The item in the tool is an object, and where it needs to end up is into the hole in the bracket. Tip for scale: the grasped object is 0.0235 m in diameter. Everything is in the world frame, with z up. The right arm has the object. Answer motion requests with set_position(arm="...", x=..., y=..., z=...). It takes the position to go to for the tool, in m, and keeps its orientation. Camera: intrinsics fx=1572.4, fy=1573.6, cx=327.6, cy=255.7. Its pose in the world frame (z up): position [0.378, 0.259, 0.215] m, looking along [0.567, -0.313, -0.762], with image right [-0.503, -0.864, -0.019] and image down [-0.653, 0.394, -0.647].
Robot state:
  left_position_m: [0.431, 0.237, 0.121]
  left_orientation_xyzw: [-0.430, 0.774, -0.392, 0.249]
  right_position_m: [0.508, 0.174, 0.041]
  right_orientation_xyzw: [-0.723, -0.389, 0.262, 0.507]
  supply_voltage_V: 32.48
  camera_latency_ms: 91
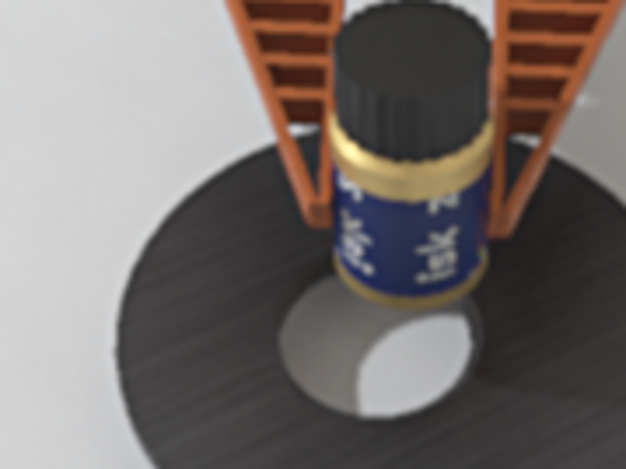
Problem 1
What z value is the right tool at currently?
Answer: 0.041
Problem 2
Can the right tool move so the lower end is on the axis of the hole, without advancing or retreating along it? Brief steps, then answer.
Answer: Now at [0.508, 0.174, 0.041]
Move by [0.000, 0.007, 0.000]
x: 0.508 + 0.000 = 0.508
y: 0.174 + 0.007 = 0.181
z: 0.041 + 0.000 = 0.041
Answer: set_position(arm="right", x=0.508, y=0.181, z=0.041)
